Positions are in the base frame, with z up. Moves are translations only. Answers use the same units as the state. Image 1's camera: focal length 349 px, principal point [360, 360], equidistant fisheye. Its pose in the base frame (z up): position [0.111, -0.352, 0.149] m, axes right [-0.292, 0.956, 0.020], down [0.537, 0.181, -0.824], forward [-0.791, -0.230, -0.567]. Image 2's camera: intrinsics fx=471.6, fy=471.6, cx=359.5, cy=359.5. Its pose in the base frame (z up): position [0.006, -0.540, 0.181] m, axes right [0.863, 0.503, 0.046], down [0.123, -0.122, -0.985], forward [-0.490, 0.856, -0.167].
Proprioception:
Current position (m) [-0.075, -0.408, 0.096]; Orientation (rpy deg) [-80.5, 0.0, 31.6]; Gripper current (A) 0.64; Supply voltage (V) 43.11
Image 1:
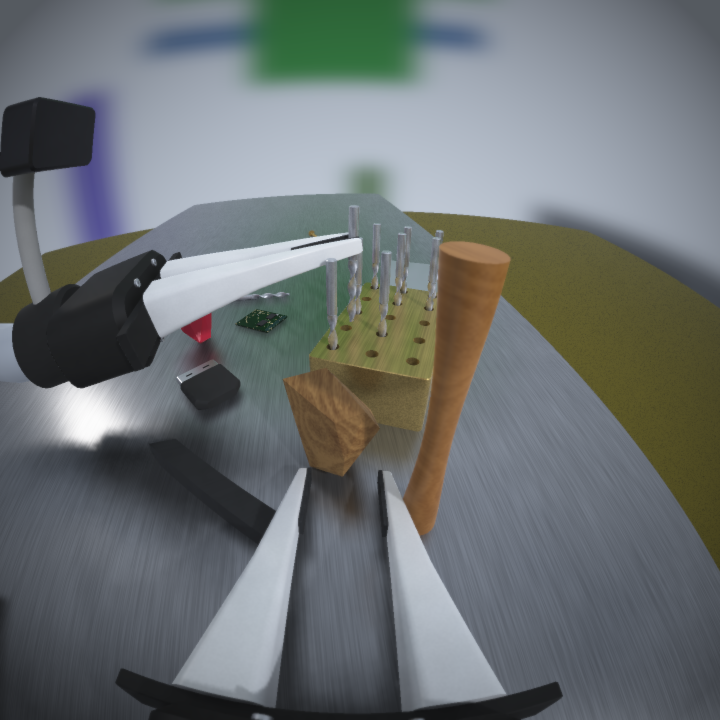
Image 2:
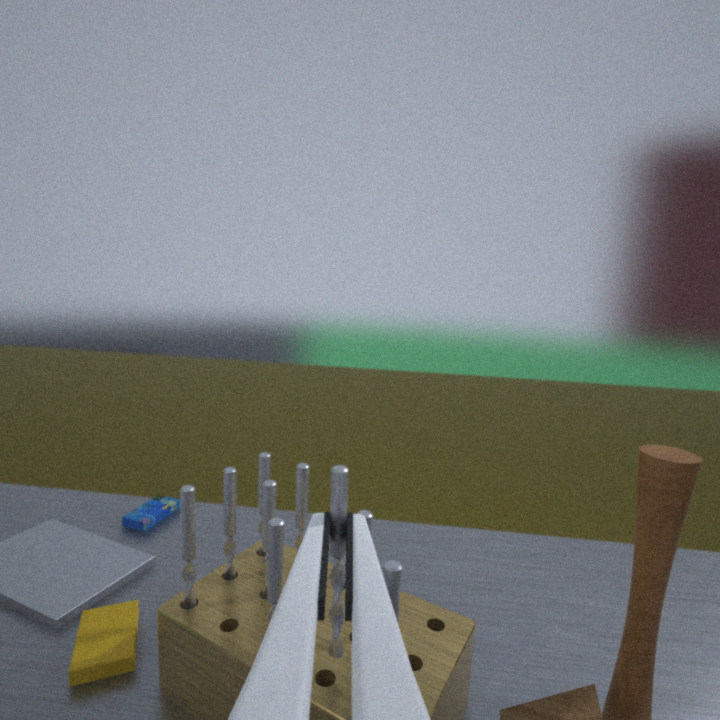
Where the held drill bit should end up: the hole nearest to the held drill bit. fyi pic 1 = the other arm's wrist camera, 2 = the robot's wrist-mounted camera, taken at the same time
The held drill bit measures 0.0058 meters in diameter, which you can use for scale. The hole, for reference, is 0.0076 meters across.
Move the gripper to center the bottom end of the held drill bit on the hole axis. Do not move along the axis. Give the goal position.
[-0.076, -0.412, 0.096]
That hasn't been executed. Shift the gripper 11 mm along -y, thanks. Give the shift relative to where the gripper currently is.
[0.000, -0.011, 0.000]
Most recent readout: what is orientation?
[-80.5, 0.0, 31.6]
